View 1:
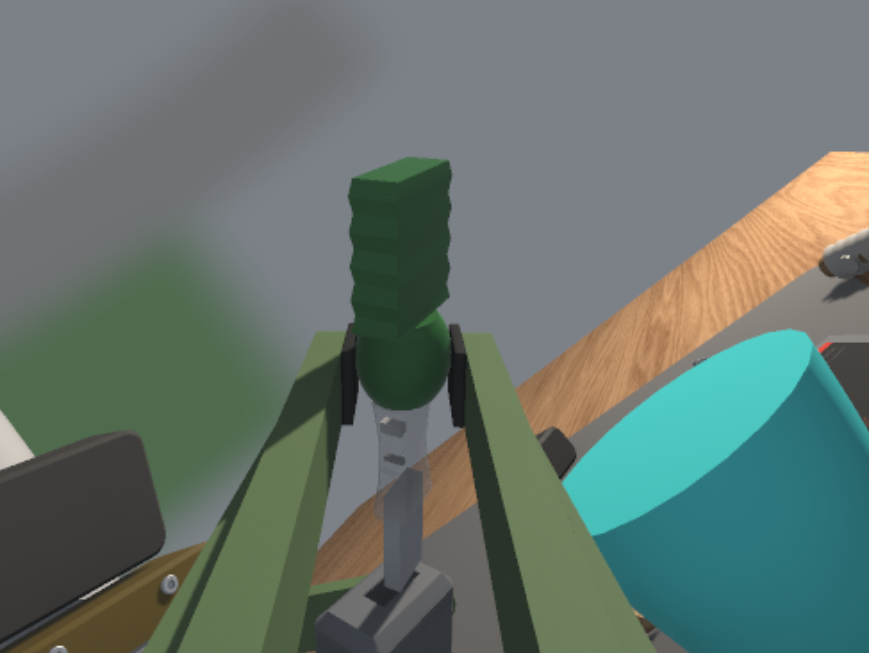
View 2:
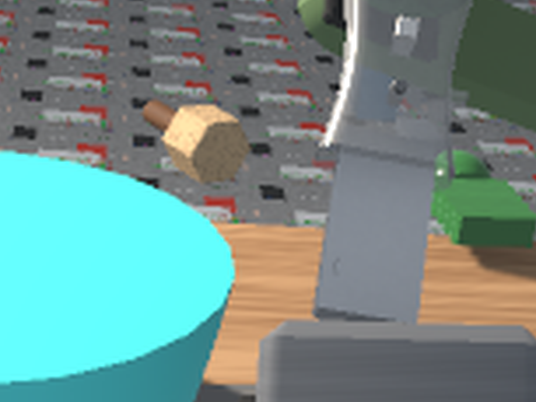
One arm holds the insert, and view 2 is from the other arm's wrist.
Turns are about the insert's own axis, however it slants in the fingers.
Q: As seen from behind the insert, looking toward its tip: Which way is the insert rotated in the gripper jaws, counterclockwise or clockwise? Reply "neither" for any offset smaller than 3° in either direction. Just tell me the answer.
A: clockwise

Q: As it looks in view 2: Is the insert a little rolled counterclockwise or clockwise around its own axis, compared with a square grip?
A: counterclockwise
